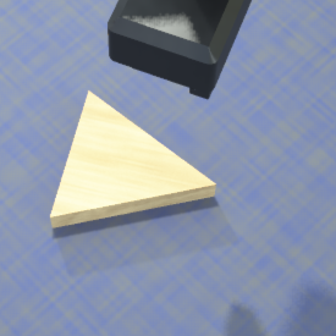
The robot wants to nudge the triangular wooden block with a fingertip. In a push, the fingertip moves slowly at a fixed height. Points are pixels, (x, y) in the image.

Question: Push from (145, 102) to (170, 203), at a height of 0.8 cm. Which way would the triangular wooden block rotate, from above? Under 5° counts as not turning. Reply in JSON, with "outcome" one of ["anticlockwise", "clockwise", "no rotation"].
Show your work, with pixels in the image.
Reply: In the image, it goes mostly down.
The center of mass is at (118, 168).
The push's line passes right of the center of mass.
Pushing down, right of the center of mass, turns it clockwise.
Answer: {"outcome": "clockwise"}
